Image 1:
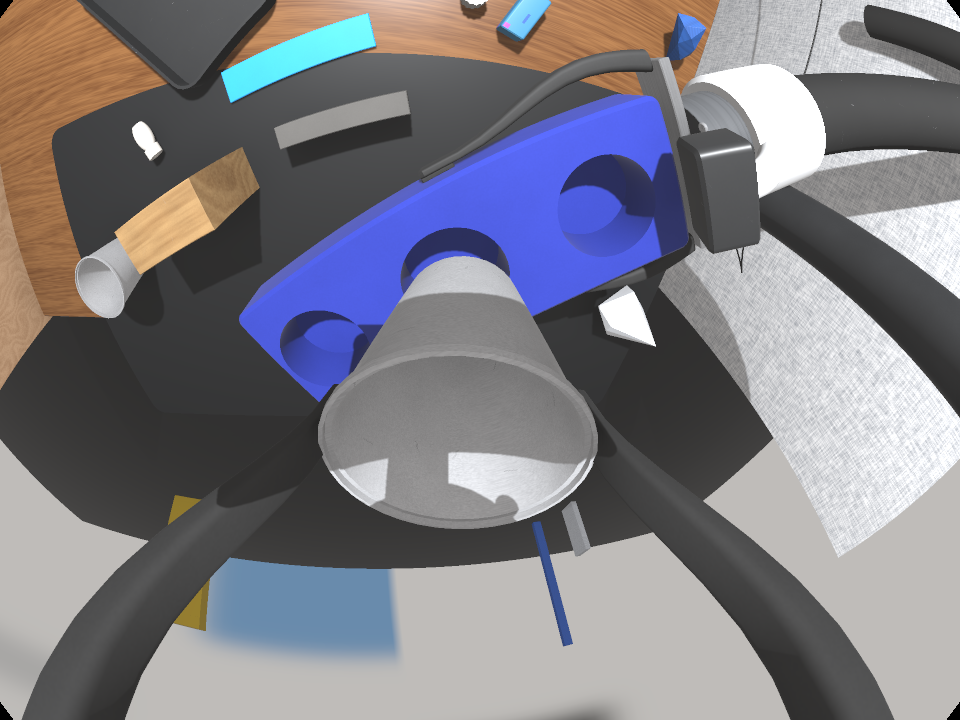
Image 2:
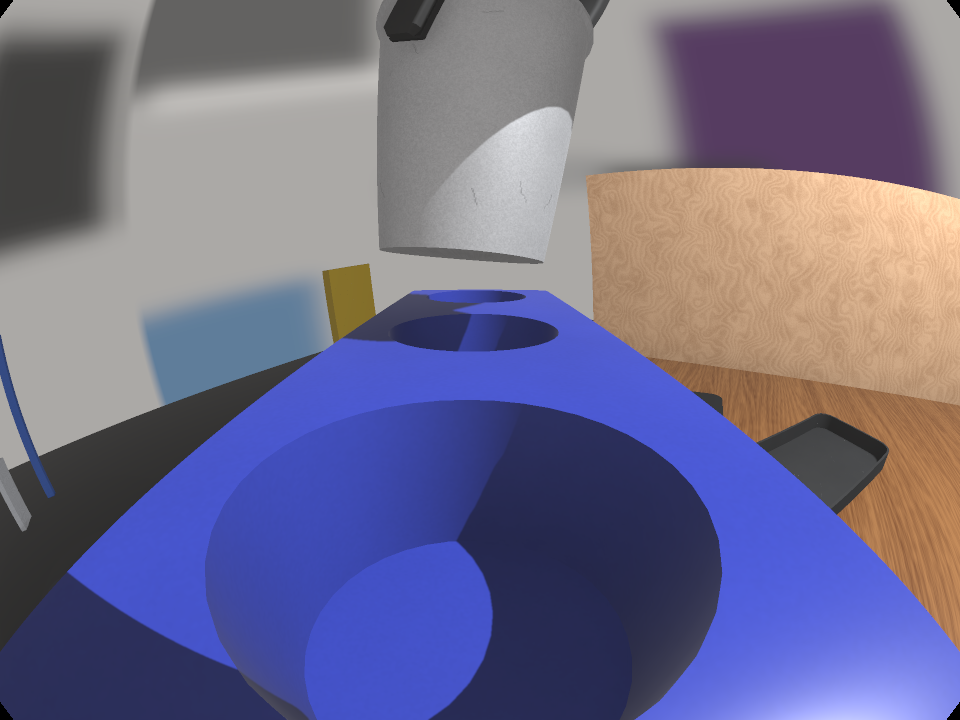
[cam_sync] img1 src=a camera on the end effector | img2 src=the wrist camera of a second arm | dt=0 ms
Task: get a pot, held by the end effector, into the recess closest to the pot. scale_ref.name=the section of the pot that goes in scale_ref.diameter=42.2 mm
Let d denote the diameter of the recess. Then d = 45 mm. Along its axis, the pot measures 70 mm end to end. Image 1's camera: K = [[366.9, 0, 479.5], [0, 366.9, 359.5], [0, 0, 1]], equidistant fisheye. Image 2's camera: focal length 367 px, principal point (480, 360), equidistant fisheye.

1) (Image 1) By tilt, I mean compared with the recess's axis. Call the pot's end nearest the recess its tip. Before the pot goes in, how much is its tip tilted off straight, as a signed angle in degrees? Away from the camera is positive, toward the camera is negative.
+3.2°

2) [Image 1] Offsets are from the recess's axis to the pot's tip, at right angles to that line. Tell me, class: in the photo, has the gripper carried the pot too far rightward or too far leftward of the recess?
It has carried it too far rightward.

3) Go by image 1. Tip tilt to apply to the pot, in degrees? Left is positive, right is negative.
+5.9°

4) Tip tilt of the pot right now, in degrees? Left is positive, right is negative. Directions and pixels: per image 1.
-5.9°

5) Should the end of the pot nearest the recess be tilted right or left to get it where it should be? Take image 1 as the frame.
left

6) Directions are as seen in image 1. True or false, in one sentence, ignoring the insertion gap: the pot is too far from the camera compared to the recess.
True, it is too far from the camera.

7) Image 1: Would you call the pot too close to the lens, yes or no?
No

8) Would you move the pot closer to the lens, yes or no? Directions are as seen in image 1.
Yes
